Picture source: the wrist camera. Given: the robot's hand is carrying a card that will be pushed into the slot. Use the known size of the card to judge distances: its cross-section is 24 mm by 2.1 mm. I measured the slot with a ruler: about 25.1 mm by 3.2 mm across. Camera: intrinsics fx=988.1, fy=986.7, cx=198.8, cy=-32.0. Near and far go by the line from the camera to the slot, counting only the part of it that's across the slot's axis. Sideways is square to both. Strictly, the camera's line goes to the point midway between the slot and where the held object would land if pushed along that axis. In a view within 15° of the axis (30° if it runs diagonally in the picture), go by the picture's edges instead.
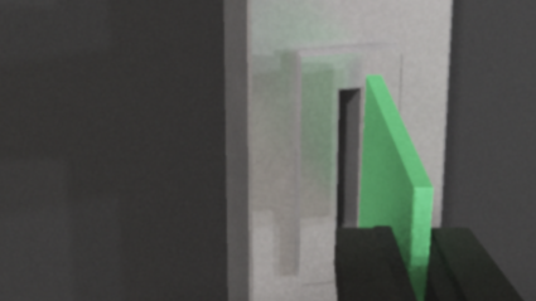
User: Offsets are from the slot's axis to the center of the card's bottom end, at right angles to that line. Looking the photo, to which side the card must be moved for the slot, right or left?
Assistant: Left
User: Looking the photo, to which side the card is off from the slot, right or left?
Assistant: Right
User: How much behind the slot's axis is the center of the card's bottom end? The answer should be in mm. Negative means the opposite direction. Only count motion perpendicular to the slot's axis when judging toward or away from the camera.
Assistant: -2.6
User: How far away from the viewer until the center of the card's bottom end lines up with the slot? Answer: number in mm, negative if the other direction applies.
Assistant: 2.6
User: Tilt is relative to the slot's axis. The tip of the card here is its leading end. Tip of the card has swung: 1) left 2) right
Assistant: 2
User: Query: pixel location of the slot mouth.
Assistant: [348, 169]
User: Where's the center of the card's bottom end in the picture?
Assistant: [369, 153]
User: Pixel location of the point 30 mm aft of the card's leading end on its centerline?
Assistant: [413, 275]
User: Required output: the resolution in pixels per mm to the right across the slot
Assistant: 6.8
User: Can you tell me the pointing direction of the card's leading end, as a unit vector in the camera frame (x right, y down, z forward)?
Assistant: [0.00, -0.28, 0.96]
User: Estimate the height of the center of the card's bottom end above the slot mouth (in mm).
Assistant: 3.5 mm
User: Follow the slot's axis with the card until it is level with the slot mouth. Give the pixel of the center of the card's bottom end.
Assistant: [361, 142]
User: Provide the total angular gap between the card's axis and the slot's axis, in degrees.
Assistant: 9°
